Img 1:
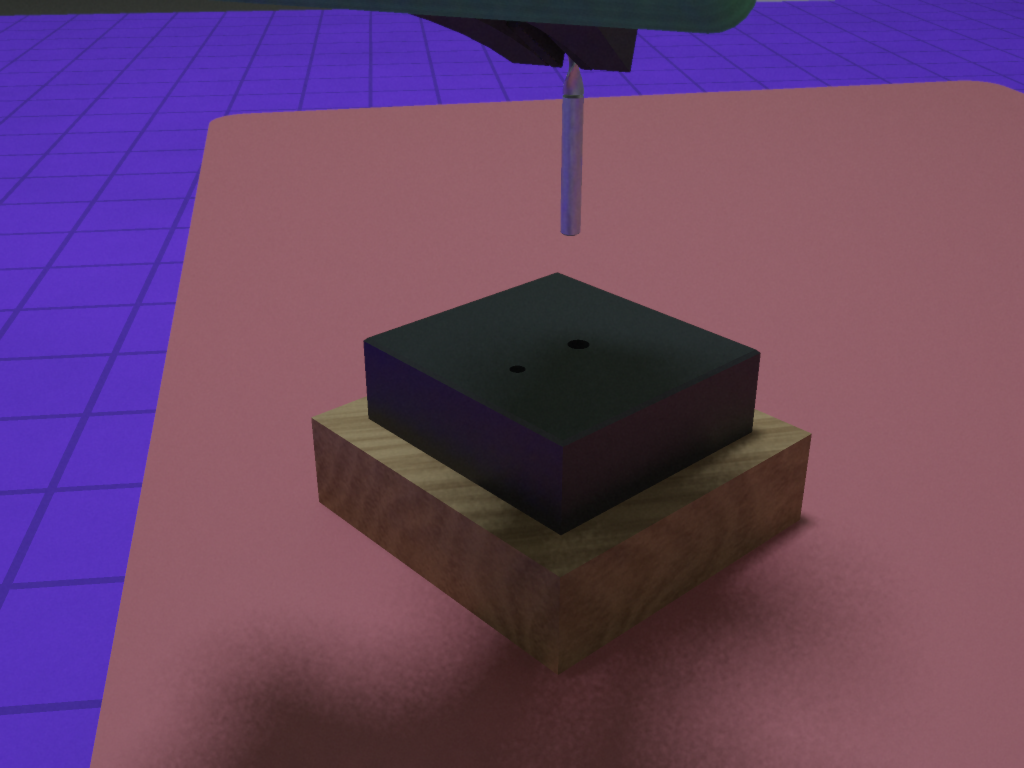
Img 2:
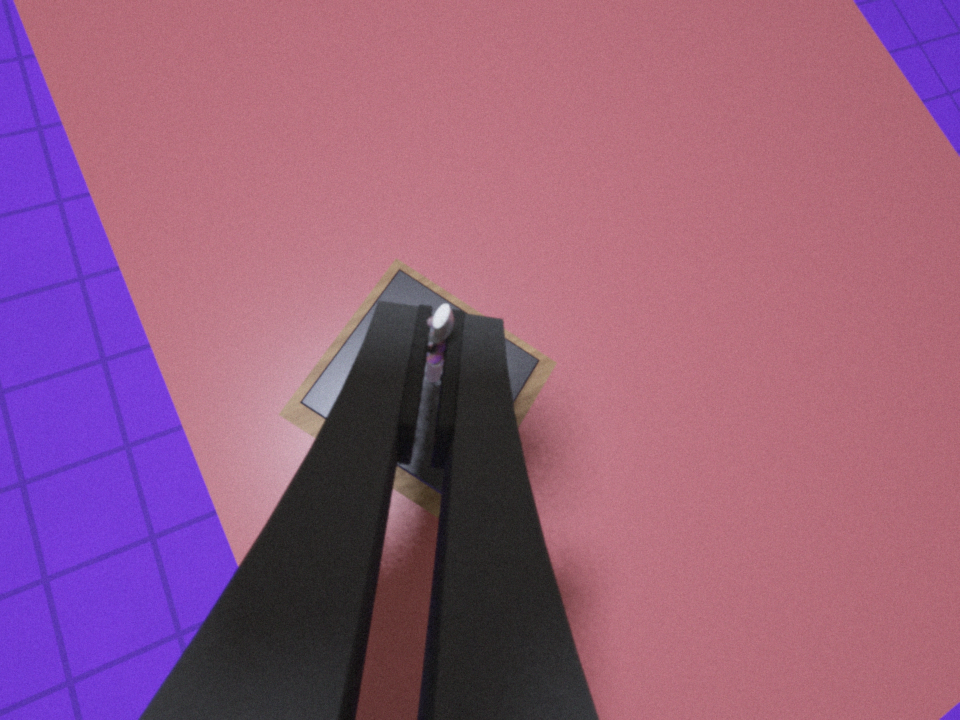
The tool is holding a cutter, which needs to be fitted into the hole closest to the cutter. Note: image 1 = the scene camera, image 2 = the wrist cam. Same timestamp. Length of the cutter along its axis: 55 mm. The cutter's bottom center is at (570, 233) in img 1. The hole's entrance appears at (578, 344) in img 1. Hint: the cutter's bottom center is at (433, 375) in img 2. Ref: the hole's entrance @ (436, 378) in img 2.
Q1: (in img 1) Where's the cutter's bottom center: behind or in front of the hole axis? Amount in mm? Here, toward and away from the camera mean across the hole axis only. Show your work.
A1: Bottom at (570, 233), hole at (578, 344)
Gap along the axis ≈ 22.8 mm
Pushed straight in, it lands at (567, 349)
Its miss has a component of 5.1 px toward the viewer
Scale that way ≈ 2.27 px/mm
Offset = 5.1 / 2.27 = 2.2 mm
So: 2.2 mm in front

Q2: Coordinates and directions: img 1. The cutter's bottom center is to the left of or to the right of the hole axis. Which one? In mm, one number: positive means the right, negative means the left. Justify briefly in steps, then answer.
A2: Bottom at (570, 233), hole at (578, 344)
Gap along the axis ≈ 22.8 mm
Pushed straight in, it lands at (567, 349)
Its miss has a component of 10.7 px to the left
Scale that way ≈ 5.34 px/mm
Offset = 10.7 / 5.34 = 2.0 mm
So: -2.0

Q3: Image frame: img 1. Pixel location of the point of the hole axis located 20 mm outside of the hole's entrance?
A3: (581, 244)

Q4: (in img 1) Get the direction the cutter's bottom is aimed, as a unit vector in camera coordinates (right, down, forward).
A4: [0.00, 0.89, 0.46]

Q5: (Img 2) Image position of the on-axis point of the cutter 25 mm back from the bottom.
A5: (435, 357)

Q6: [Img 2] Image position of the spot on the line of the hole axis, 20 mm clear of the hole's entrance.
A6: (438, 367)

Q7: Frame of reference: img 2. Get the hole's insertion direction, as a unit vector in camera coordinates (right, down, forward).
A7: [-0.13, 0.19, 0.97]

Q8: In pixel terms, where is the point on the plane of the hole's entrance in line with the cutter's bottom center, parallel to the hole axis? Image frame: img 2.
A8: (431, 387)
